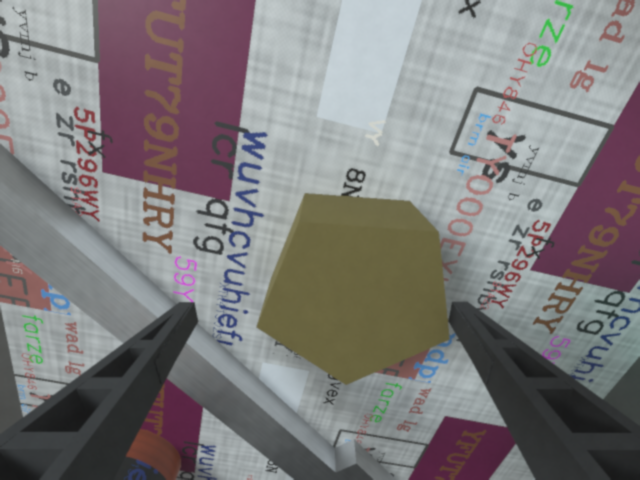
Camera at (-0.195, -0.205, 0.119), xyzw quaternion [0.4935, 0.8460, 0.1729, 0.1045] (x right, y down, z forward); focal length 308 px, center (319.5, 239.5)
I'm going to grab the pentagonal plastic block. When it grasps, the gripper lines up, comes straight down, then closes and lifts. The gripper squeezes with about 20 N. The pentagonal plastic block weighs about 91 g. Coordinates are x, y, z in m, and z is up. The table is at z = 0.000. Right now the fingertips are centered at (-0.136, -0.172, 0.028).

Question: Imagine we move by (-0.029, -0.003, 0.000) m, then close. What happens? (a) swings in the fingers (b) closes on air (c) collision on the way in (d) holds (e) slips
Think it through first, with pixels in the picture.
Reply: Open fingertips: (218, 244) and (498, 242)
Their height above the table: 0.027 m
Way in: clear.
The fingers overlap it by 0.006 m from their tips.
Width at the pads: 0.049 m
Once gripped, the pads press on it about 20° from head-on.
Weight: about 91 g
Center of mass: (352, 281), 0.021 m horizontally from the middle of where it's gripped
The pads can hold that.
Answer: d
